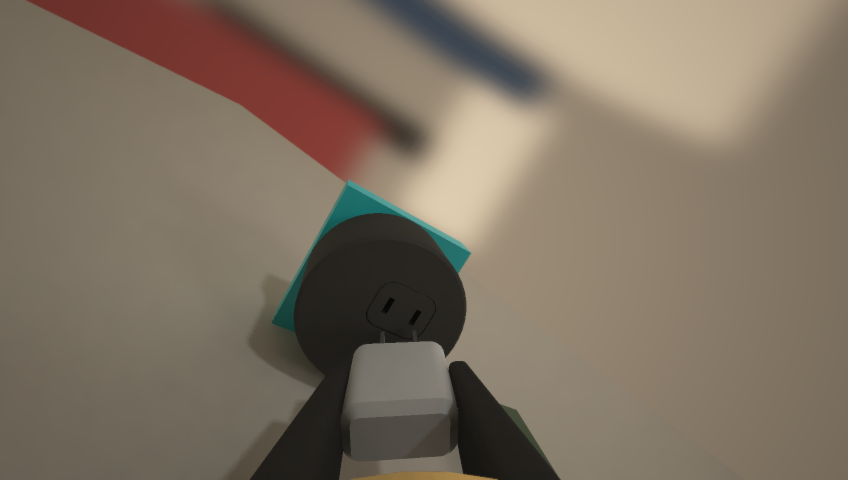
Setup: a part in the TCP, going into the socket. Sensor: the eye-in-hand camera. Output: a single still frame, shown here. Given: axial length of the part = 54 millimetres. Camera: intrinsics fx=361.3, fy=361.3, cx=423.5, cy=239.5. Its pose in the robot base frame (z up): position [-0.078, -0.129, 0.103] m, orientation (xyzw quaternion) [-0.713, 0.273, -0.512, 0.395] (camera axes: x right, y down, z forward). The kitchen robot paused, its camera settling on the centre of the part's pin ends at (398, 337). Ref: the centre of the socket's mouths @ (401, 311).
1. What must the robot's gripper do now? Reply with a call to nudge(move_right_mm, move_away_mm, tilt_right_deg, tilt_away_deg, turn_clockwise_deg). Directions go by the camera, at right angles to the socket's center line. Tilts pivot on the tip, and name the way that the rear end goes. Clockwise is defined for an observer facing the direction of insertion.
nudge(3.7, -9.7, 5, 6, 31)

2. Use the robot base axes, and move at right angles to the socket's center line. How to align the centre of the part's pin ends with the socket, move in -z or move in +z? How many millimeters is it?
9.6 mm +z

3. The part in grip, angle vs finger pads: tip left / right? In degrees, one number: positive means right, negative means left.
0

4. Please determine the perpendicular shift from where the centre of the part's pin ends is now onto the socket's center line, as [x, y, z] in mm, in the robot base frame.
[-2.2, 3.1, 9.6]

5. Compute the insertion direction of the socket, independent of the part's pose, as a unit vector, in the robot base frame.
[0.82, 0.58, 0.00]
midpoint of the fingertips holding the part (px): (399, 383)
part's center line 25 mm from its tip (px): (399, 373)
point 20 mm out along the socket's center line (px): (409, 339)
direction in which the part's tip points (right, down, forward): [-0.08, -0.23, 0.97]
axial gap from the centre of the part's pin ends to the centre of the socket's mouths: 2.7 mm
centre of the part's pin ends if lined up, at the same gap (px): (402, 315)
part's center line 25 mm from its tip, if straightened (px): (407, 377)
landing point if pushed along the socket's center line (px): (397, 334)
